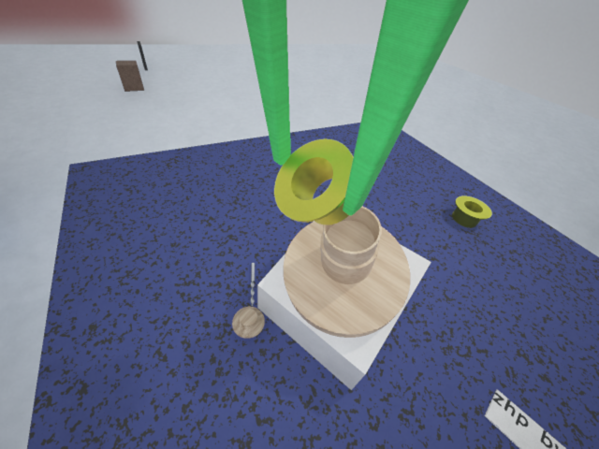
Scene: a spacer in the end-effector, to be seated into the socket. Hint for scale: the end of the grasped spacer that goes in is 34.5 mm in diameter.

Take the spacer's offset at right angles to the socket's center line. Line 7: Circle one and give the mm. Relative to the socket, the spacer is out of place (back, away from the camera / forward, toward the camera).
Back, away from the camera, 3.0 mm
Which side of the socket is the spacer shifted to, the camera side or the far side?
The far side, 3.0 mm.
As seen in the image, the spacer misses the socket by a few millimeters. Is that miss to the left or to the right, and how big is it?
To the left, 14.3 mm
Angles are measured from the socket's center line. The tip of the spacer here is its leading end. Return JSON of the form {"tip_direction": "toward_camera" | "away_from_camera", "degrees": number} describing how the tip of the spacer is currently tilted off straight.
{"tip_direction": "away_from_camera", "degrees": 13}
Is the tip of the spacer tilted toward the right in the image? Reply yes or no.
yes
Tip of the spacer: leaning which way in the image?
Right
